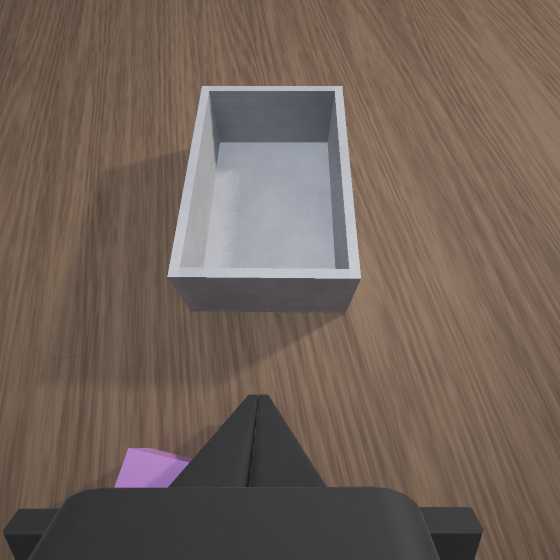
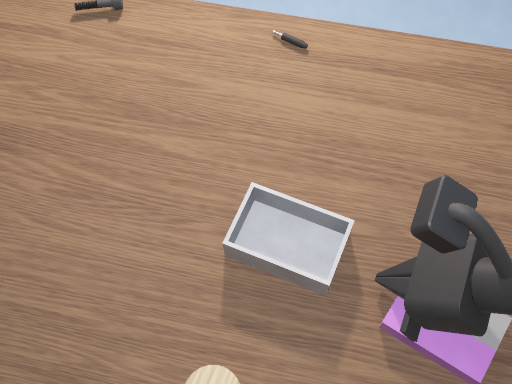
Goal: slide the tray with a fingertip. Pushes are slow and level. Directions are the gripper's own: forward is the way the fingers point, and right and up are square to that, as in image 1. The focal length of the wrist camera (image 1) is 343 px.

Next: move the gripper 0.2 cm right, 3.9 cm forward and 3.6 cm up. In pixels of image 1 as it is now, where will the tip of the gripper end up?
[265, 277]

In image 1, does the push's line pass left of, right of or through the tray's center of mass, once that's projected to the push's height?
Through it

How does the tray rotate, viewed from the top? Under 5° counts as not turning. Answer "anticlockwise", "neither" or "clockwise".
neither
